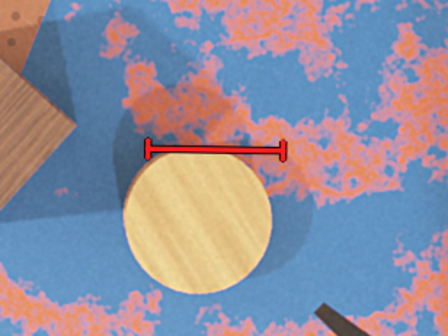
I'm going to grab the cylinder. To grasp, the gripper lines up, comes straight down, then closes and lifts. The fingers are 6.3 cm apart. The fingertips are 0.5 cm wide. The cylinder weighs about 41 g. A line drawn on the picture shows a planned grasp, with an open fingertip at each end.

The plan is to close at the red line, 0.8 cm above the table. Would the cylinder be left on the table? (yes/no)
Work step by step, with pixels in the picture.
Open fingertips: (147, 148) and (283, 150)
Way in: clear.
The fingers overlap it by 1.3 cm from their tips.
They only catch its edge, so the first finger pushes it aside.
Answer: yes
